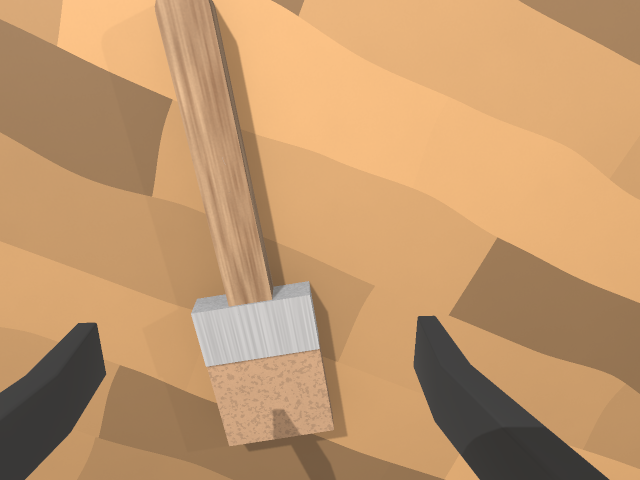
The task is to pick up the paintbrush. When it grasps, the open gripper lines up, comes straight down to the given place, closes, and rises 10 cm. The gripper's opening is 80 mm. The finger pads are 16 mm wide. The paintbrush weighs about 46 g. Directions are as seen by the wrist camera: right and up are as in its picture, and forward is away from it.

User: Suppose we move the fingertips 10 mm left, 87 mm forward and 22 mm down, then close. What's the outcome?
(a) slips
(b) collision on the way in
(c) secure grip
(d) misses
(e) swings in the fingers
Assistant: c

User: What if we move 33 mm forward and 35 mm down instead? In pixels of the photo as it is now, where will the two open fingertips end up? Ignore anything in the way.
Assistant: (149, 433) and (395, 425)

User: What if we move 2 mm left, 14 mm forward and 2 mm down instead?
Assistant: (117, 346) and (399, 339)

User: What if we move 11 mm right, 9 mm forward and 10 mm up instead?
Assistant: (156, 304) and (447, 299)

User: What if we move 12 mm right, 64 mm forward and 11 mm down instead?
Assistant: (208, 340) and (414, 335)
